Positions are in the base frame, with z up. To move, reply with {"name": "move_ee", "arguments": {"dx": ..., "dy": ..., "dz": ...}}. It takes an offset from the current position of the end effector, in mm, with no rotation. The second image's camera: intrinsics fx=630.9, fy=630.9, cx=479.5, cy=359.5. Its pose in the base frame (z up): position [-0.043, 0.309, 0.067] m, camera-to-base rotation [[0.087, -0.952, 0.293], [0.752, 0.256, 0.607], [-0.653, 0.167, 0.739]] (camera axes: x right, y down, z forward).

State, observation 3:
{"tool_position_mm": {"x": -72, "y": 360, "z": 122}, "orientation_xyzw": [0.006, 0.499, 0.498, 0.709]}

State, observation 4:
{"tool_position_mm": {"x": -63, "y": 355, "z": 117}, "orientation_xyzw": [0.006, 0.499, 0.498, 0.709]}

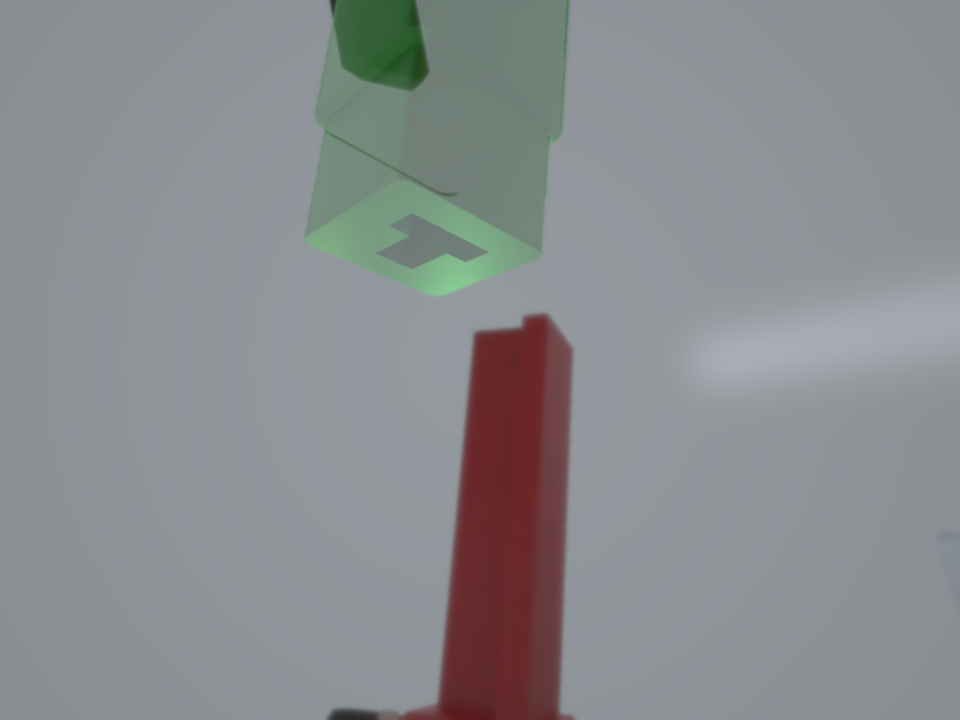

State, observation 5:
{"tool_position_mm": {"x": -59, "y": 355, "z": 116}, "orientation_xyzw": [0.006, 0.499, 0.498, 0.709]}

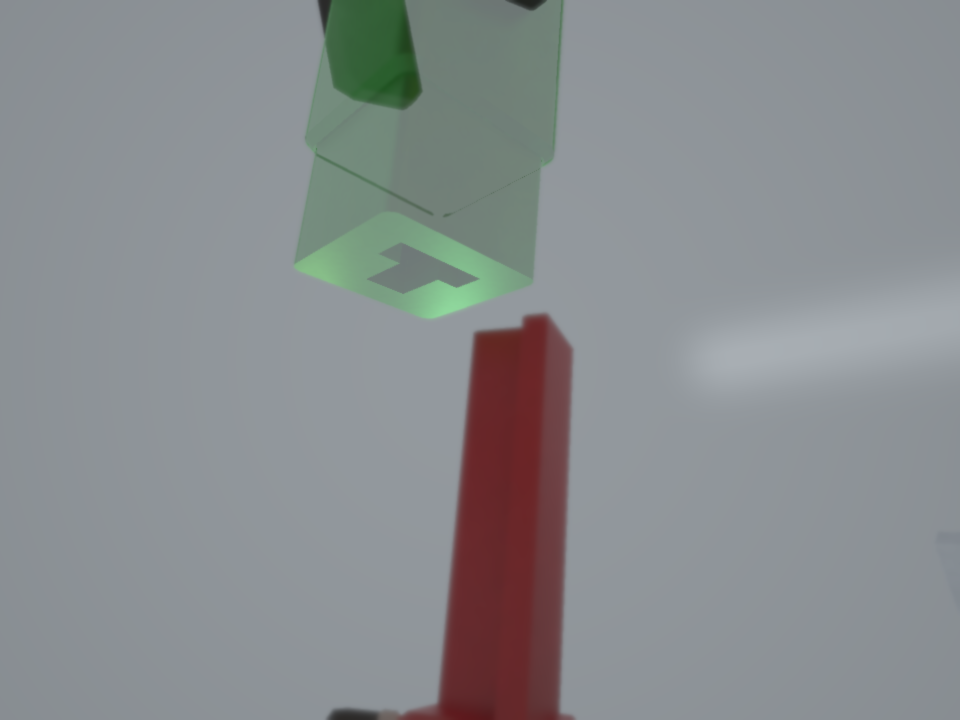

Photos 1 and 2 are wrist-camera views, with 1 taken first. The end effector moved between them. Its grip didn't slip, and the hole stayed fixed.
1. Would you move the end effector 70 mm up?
{"name": "move_ee", "arguments": {"dx": 0, "dy": 0, "dz": 70}}
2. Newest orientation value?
[0.006, 0.499, 0.498, 0.709]
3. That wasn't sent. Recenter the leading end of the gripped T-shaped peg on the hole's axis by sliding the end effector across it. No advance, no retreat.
{"name": "move_ee", "arguments": {"dx": 0, "dy": -11, "dz": 7}}
